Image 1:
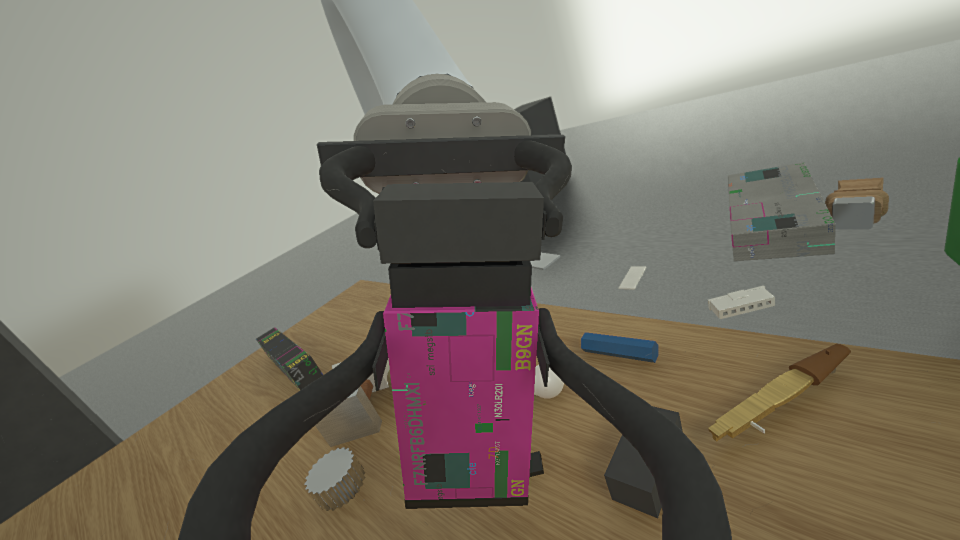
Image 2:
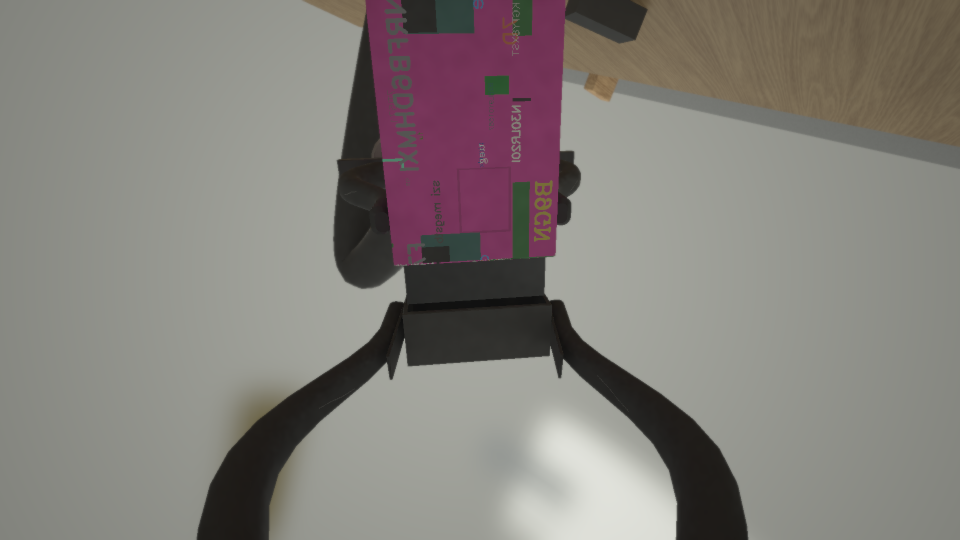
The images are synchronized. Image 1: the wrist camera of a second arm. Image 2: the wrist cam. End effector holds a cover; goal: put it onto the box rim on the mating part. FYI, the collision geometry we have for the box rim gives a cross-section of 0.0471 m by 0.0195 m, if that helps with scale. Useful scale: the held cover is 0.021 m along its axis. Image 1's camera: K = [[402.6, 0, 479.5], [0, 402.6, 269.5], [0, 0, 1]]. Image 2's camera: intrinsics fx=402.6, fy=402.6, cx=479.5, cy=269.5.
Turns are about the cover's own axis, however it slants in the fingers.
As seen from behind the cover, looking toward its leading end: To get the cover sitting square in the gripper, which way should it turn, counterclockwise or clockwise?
counterclockwise

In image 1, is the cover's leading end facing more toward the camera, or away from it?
away

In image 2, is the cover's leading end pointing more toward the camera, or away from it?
toward

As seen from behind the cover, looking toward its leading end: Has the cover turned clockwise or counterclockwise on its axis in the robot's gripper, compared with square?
clockwise
